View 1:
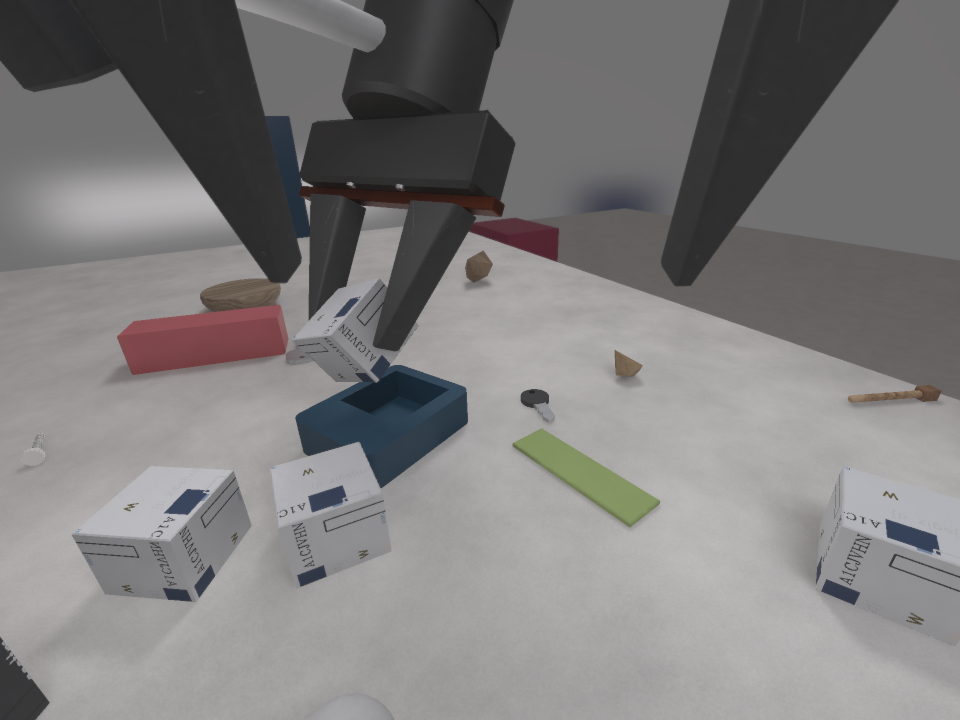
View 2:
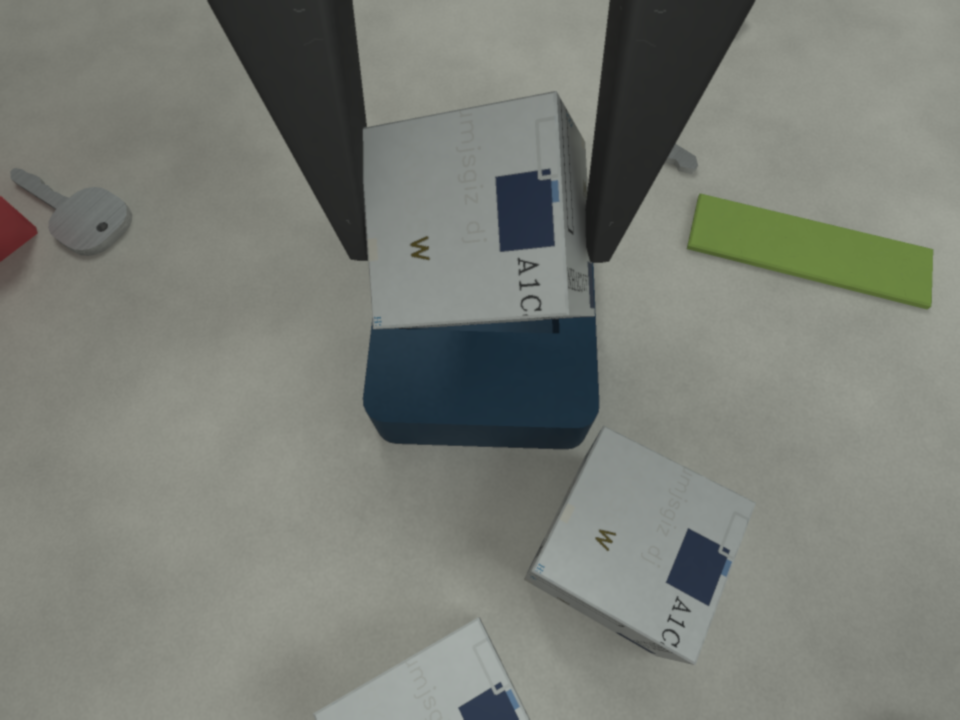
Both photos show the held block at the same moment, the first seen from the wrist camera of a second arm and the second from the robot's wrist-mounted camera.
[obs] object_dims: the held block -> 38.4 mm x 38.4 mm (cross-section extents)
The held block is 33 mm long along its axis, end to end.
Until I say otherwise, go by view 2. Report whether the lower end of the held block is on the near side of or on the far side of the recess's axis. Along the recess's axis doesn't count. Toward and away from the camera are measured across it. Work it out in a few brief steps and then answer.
View 2: bottom at (507, 239), recess at (481, 262)
View 1: bottom at (377, 354), recess at (395, 394)
Let g be the gap along the axis, d the offset away from view 2's camera, and s the offset to the right in view 2
s ≈ 6.6 mm
In view 2 it looks 5.2 mm out along the axis: 0.53 g + 0.85 d - 0.03 s = 5.2
In view 1 it looks 22.0 mm out along the axis: 0.87 g + 0.32 d - 0.37 s = 22.0
Solving: g = 33.4 mm, d = -14.5 mm
So: near side
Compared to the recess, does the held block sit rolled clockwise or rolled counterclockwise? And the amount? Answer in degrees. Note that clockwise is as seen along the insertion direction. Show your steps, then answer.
Across its bottom, its midline runs from (502, 158) to (512, 319)
Matched to the recess, that would run from (504, 157) to (510, 319)
So it's rolled about 1° counterclockwise
So: counterclockwise, 1°
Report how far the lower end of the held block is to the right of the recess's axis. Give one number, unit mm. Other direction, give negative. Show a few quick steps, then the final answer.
Bottom at (507, 239), recess at (481, 262)
Gap along the axis ≈ 33.4 mm
Pushed straight in, it lands at (504, 307)
Its miss has a component of 22.9 px right
Scale that way ≈ 3.47 px/mm
Offset = 22.9 / 3.47 = 6.6 mm
So: 6.6
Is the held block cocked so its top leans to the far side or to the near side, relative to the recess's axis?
near side
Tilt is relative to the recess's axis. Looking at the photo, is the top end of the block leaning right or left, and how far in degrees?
Left, 18°
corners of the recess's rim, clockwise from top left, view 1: (340, 400), (396, 370), (449, 389), (394, 424)
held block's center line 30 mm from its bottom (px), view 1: (338, 313)
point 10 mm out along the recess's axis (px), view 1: (393, 379)
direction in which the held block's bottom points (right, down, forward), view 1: [0.52, 0.67, 0.52]
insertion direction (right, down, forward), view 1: [0.03, 0.90, 0.44]
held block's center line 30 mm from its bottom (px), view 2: (462, 219)
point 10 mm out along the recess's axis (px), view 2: (481, 243)
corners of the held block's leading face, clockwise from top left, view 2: (428, 169), (583, 145), (592, 314), (438, 324)
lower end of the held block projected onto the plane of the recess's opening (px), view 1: (384, 409)
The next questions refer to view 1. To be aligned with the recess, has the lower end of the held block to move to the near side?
no
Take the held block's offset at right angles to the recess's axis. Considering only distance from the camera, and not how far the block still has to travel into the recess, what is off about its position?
It is too close to the camera
